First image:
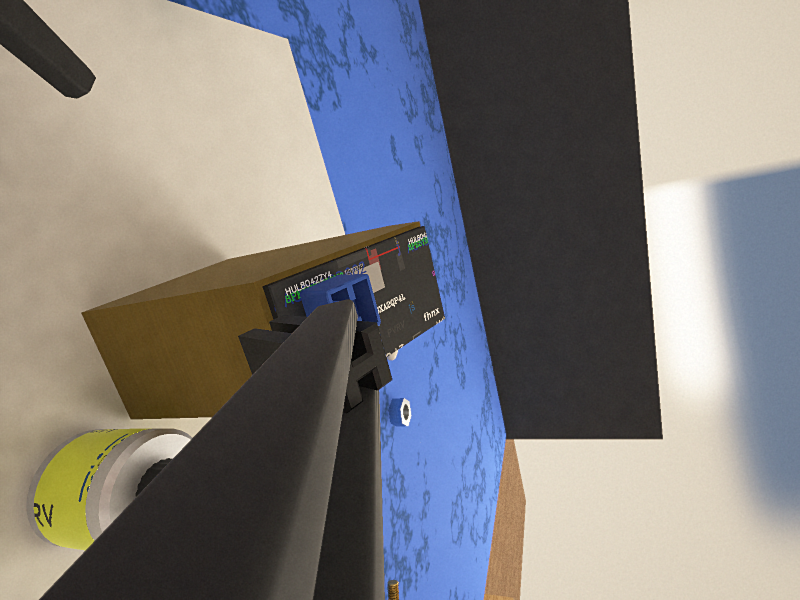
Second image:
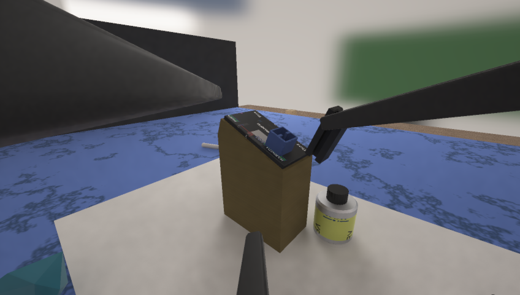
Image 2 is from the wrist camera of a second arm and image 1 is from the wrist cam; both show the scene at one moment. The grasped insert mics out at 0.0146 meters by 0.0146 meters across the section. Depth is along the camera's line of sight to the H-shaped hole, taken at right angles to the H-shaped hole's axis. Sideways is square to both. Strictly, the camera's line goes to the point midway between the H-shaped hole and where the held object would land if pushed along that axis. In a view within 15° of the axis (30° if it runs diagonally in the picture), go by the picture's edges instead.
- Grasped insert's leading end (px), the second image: (316, 156)

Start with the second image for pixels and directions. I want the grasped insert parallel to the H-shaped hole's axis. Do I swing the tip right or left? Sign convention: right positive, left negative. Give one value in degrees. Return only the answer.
0
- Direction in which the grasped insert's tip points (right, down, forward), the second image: [-0.28, 0.78, 0.56]
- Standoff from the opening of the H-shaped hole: 2.4 mm

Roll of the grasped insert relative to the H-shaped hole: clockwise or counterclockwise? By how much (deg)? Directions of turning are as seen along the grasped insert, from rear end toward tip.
0 degrees

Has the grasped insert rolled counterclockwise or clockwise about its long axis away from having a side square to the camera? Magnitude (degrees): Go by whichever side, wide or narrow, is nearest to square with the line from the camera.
Clockwise, 15 degrees
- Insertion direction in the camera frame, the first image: [-0.72, -0.01, 0.69]
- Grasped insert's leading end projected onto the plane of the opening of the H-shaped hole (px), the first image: (264, 347)
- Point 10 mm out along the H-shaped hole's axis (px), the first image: (375, 309)

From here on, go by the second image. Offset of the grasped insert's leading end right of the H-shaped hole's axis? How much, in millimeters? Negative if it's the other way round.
32.3

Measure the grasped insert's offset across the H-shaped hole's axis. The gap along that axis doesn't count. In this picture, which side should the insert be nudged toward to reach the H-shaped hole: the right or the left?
It should be nudged toward the left.

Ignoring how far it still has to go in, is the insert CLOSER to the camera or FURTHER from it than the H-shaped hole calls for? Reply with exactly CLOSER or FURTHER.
CLOSER

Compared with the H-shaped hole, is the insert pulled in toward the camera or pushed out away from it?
Pulled in
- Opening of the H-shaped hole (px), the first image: (355, 308)
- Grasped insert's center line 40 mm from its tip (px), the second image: (341, 112)
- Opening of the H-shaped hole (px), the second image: (284, 133)
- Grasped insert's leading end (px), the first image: (268, 348)
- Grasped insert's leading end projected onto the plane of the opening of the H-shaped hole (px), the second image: (314, 158)
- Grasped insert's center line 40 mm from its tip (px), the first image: (361, 366)
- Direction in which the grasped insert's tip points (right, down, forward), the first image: [-0.72, -0.01, 0.69]
